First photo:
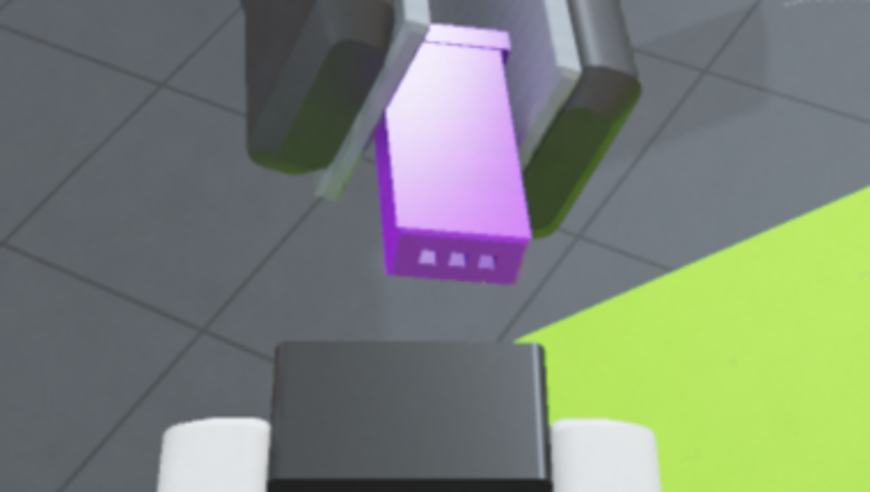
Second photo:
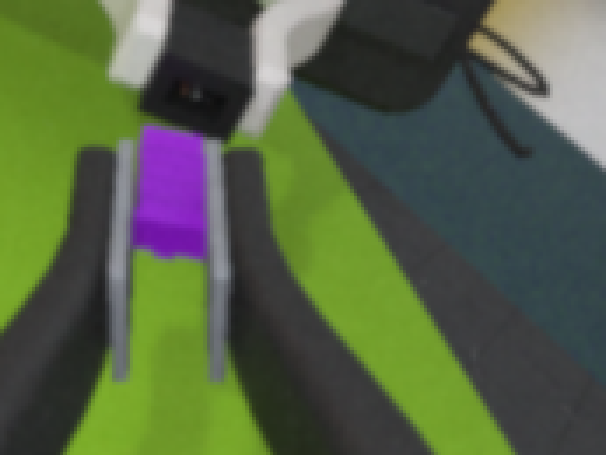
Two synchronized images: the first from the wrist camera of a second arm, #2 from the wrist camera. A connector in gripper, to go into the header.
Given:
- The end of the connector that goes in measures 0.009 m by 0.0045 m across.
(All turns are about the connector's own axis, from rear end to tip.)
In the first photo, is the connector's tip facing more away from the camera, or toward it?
Toward

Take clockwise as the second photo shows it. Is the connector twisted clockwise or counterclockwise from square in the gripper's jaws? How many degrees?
13 degrees clockwise
